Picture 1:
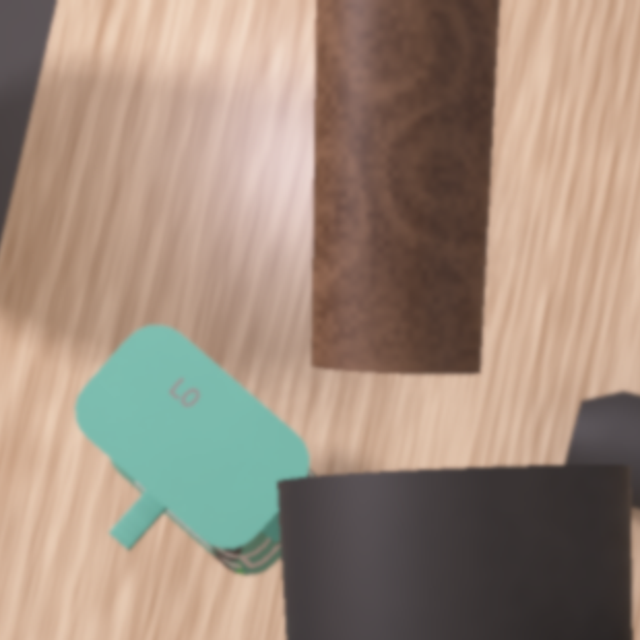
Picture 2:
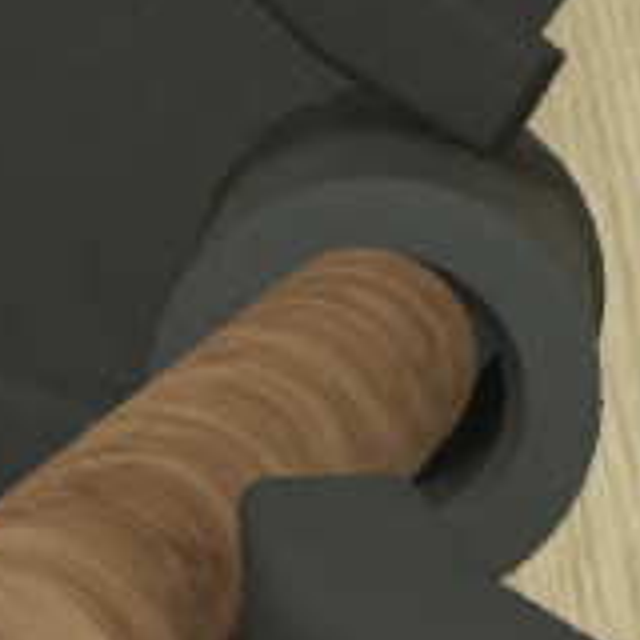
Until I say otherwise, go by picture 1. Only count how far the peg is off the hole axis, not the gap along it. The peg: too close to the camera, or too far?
Too close
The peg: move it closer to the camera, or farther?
Farther
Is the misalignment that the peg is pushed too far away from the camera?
No
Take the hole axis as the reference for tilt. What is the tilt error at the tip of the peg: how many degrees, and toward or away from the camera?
9° away from the camera
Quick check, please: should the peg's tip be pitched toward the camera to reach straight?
Yes
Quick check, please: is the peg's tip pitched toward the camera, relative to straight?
No
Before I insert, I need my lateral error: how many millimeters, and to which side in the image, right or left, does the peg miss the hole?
5 mm, left
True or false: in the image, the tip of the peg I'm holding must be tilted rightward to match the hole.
True
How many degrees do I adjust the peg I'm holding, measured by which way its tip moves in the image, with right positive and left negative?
5°
